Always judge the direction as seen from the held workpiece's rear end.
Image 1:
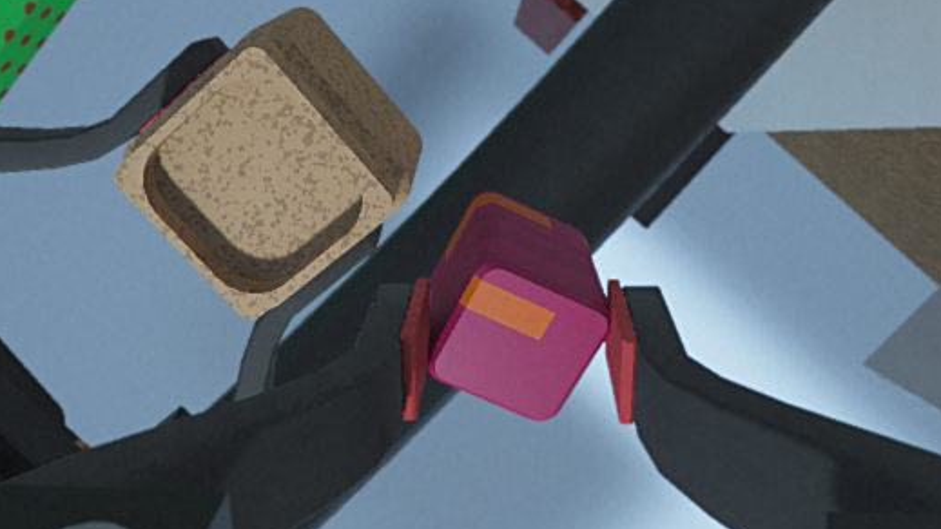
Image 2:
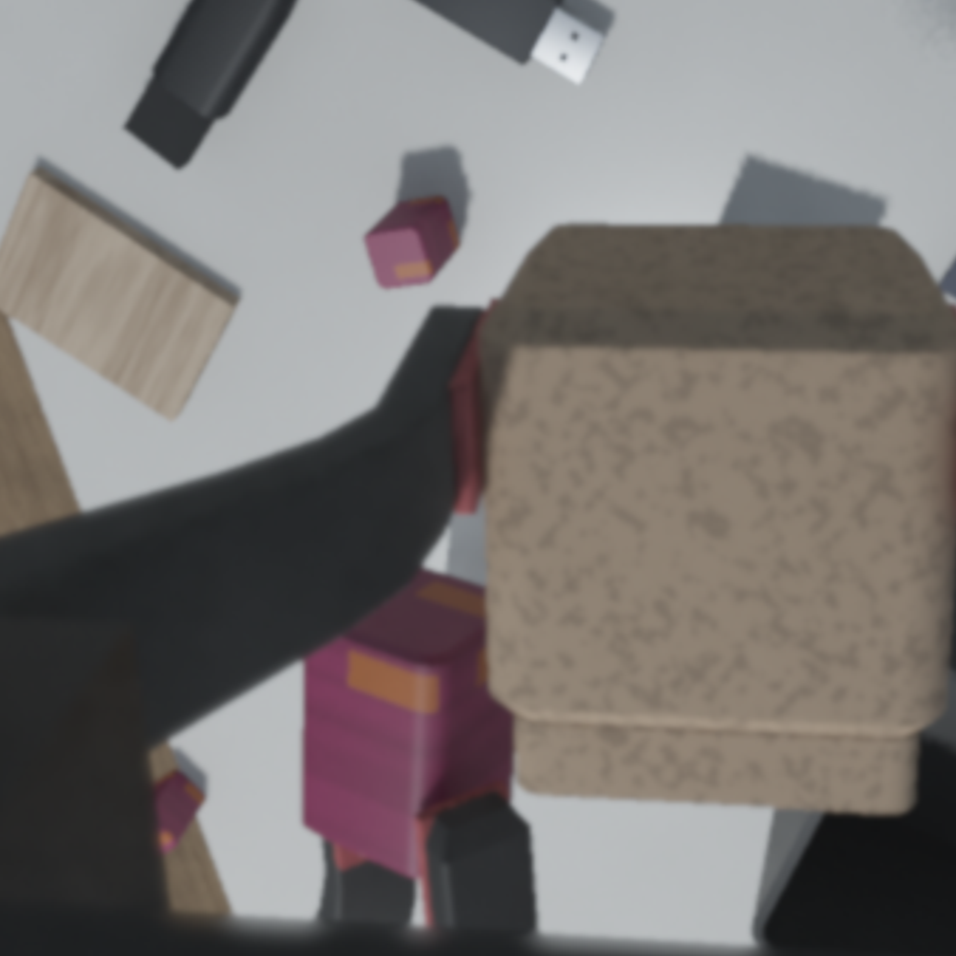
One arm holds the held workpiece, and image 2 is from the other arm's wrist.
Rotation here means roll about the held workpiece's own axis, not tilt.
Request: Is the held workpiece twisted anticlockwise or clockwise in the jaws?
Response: clockwise
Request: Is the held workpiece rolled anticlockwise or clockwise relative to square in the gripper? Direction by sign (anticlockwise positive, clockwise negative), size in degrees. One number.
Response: -28
